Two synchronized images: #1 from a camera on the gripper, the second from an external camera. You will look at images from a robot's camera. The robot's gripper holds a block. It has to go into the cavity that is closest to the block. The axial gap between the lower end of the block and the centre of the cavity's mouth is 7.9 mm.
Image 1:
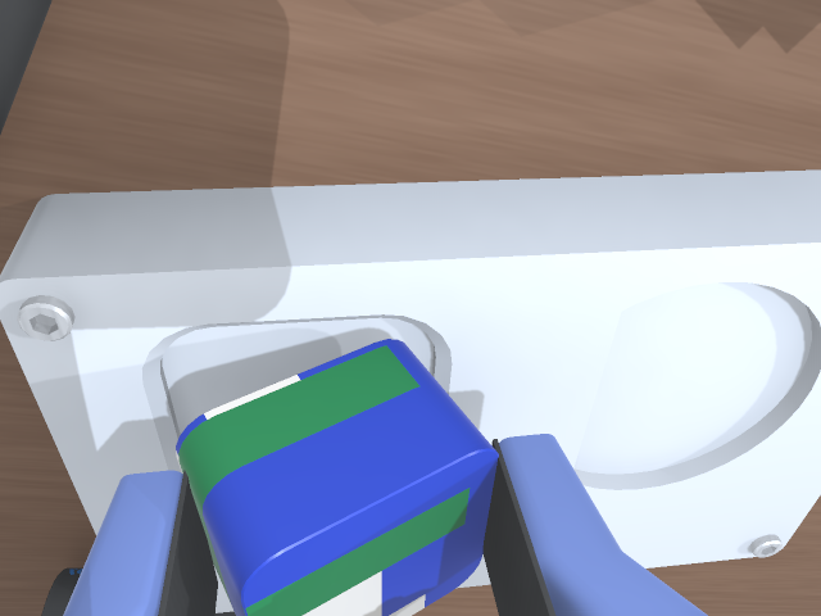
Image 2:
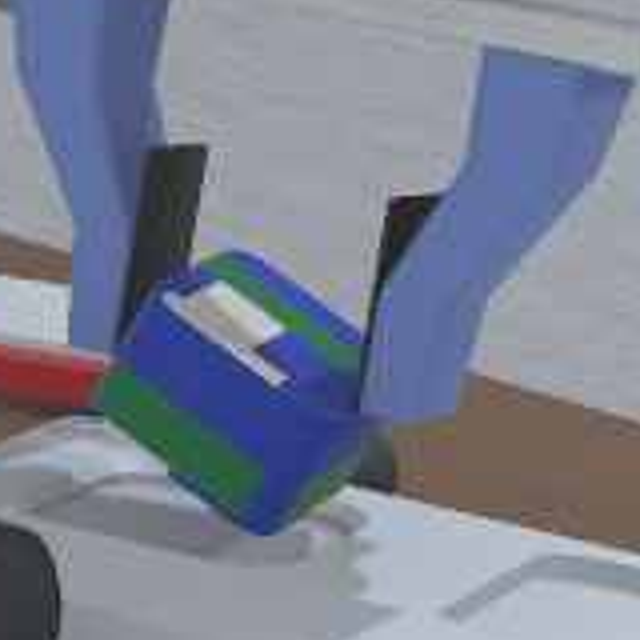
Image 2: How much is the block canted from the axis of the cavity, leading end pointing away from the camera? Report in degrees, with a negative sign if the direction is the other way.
12

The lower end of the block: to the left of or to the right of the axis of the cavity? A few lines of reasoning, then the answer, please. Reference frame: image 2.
Leading end at (214, 449), cavity at (193, 509)
Gap along the axis ≈ 7.9 mm
Pushed straight in, it lands at (207, 504)
Its miss has a component of 12.9 px to the right
Scale that way ≈ 7.34 px/mm
Offset = 12.9 / 7.34 = 1.8 mm
Final answer: right

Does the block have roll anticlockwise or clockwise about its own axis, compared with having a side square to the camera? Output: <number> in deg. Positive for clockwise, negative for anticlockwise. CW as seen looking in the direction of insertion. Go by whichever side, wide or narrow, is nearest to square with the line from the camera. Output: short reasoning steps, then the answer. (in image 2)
Across its leading end, its midline runs from (124, 381) to (305, 517)
Square to the camera, that would run from (115, 389) to (313, 508)
So it's rolled about 13° clockwise
Final answer: 13

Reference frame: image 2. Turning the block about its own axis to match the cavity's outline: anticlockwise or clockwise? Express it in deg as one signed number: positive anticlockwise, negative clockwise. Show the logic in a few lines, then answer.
Across its leading end, its midline runs from (124, 381) to (305, 517)
Matched to the cavity, that would run from (125, 381) to (304, 517)
So it's rolled about 2° anticlockwise
Final answer: -2

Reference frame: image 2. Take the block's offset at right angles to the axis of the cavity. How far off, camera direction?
3.5 mm too far from the camera.

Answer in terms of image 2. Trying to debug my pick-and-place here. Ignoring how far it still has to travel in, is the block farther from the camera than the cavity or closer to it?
Farther

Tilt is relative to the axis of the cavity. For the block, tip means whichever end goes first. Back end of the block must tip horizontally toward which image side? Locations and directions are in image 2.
Left
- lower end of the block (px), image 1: (307, 452)
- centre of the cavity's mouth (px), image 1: (306, 426)
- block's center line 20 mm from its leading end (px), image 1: (381, 574)
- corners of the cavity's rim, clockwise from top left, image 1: (146, 339), (441, 322), (426, 492), (194, 512)
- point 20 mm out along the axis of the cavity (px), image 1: (308, 550)
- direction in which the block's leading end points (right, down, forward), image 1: [-0.53, -0.58, 0.62]
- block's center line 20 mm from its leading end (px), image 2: (284, 333)
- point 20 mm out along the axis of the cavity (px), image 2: (211, 367)
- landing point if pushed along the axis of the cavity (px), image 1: (306, 408)
